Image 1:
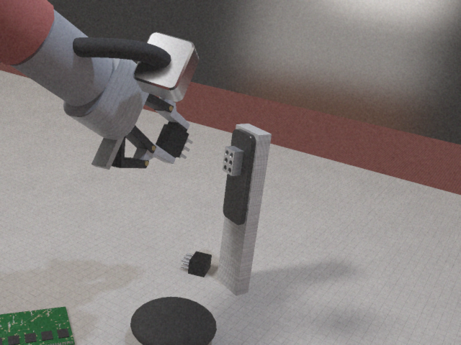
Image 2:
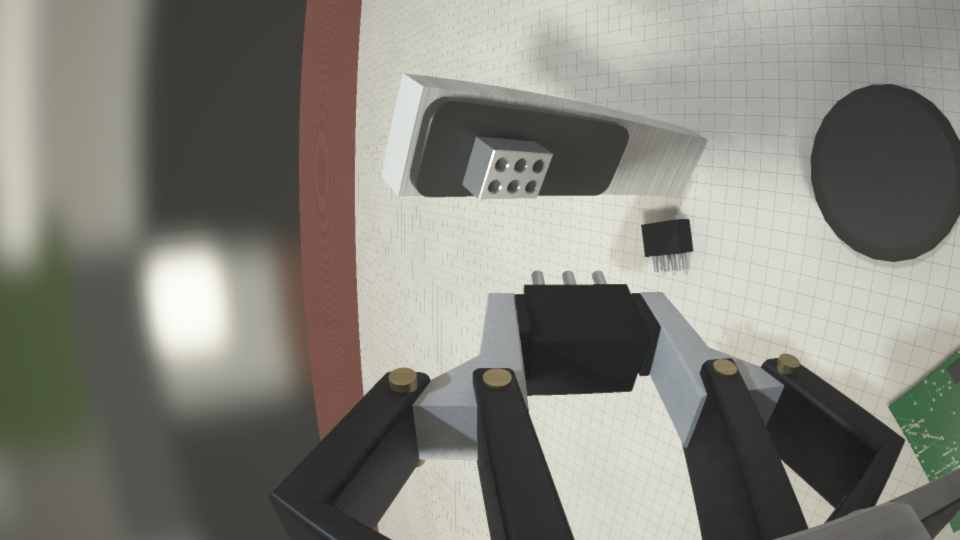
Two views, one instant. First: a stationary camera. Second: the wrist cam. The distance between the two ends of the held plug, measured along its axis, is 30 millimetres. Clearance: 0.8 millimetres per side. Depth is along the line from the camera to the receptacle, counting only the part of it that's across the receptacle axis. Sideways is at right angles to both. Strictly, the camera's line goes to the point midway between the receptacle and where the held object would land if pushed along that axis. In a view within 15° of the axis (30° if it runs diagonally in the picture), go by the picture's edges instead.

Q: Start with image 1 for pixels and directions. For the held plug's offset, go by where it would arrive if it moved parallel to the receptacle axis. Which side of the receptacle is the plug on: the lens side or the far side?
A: the far side
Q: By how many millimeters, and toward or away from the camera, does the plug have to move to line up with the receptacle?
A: 4.0 mm toward the camera.
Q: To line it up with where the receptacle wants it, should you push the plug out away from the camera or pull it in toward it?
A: Pull in
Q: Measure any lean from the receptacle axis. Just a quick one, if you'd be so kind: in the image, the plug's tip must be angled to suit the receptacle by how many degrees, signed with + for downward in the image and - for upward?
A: -30°
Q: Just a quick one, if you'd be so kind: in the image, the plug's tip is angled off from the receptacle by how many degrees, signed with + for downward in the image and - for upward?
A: +30°
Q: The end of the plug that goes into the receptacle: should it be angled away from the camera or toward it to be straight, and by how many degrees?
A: Toward the camera, 13°
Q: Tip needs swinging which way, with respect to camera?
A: Toward the camera.
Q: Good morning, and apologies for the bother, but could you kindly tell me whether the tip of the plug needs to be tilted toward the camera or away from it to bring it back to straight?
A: Toward
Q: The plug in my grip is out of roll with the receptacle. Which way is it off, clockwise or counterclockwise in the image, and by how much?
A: Counterclockwise, by 16°.
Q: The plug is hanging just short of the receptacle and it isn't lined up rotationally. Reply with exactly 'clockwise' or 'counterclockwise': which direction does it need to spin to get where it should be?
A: clockwise
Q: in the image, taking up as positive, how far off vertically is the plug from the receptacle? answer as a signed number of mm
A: +15.7 mm
